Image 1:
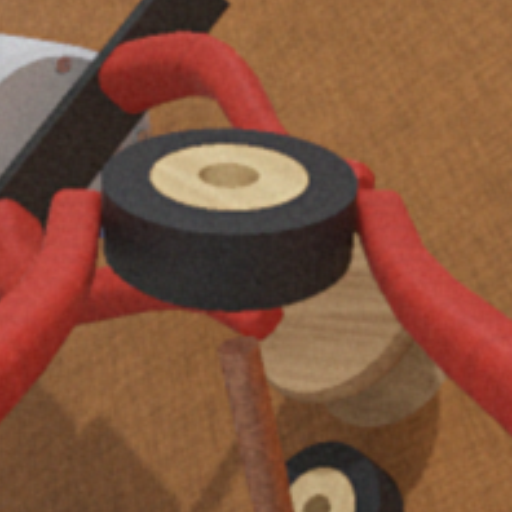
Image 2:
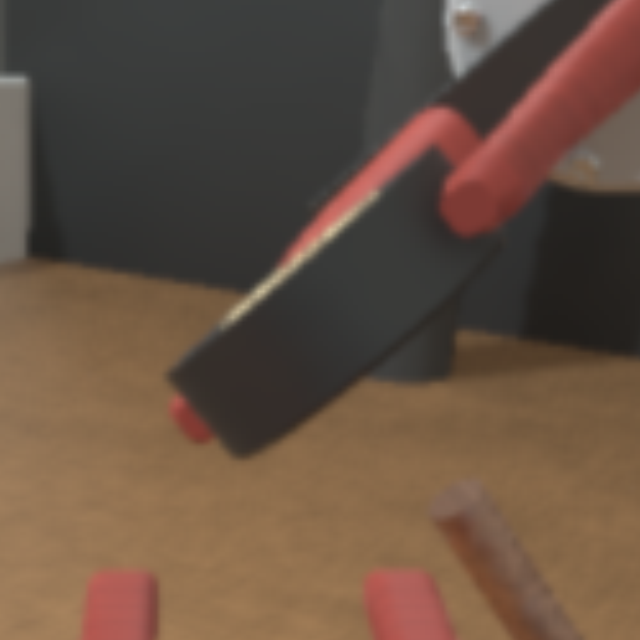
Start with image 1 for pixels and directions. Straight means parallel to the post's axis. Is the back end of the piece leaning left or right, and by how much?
Right, 12°
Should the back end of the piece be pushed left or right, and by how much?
Left, 12°
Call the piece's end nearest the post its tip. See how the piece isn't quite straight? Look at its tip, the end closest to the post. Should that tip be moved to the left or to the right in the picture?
Right
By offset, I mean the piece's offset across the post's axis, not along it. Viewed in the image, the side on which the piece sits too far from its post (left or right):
Right
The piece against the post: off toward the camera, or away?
toward the camera
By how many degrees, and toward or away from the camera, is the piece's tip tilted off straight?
9 degrees, away from the camera.
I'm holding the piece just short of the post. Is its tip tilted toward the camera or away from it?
Away from the camera.
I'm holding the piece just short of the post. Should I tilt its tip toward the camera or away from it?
Toward the camera.
